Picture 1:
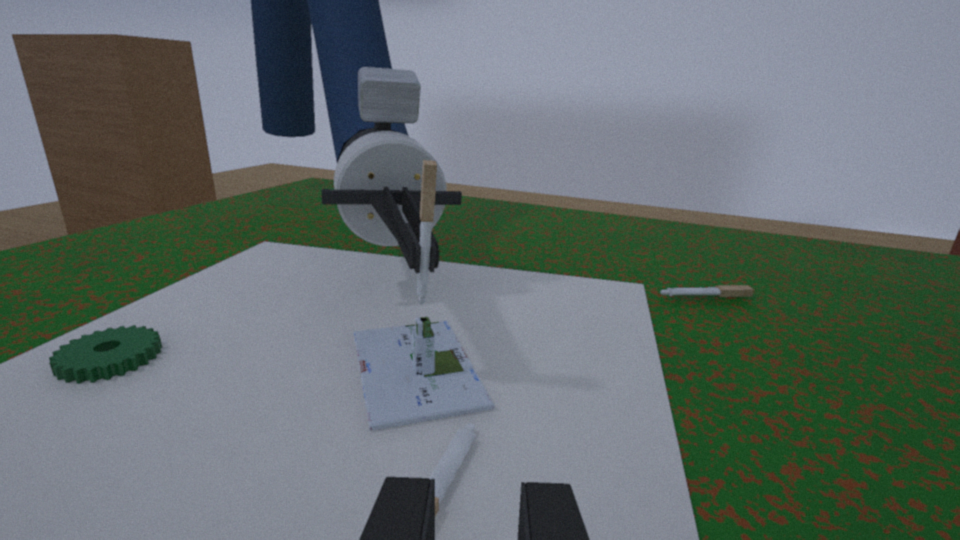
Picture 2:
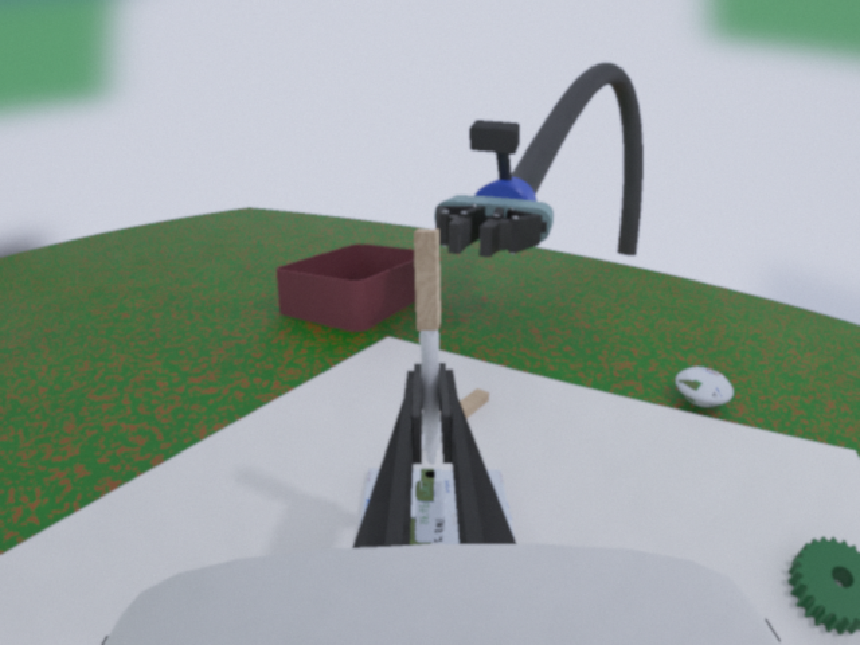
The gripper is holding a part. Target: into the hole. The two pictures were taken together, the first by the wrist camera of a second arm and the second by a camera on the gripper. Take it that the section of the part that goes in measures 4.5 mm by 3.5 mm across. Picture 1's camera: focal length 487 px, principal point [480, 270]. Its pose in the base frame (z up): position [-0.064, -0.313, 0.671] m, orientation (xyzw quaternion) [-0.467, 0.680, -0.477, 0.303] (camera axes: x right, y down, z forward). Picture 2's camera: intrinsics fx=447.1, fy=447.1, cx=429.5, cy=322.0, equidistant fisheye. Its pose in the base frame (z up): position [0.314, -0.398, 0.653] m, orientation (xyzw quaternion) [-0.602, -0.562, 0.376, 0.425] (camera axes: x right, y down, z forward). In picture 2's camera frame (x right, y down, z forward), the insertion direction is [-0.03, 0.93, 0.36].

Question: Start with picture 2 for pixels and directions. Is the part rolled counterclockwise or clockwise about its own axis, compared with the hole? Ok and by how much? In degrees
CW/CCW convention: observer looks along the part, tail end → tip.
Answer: Can't tell exactly from this view: probably between 15° clockwise and 27° counterclockwise. I'd look again from closer, or from another side.
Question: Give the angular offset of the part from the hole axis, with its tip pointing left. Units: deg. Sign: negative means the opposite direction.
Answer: -3
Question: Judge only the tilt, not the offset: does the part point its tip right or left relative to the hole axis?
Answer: Right
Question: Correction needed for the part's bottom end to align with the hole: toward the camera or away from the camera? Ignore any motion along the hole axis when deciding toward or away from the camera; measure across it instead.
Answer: Away
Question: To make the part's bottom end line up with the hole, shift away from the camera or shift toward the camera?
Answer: Away
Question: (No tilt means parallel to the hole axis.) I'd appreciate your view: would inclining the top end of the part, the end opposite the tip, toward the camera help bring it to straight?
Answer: Yes
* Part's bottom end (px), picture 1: [421, 303]
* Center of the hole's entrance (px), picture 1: [423, 319]
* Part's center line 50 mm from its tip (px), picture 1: [426, 222]
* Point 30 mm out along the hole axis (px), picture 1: [422, 271]
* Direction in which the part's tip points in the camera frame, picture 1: [-0.10, 0.90, 0.42]
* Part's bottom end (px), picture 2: [432, 462]
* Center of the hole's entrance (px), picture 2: [431, 474]
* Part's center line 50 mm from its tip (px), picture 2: [429, 331]
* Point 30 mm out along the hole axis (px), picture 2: [433, 408]
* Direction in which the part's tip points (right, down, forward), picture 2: [0.02, 0.96, 0.28]
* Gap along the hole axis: 9 mm
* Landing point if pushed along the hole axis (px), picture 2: [431, 480]
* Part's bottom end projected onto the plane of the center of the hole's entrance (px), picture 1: [421, 317]
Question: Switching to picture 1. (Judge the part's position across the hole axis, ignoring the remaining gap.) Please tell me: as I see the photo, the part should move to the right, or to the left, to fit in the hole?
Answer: To the right
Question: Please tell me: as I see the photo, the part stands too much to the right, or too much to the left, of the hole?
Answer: Too much to the left
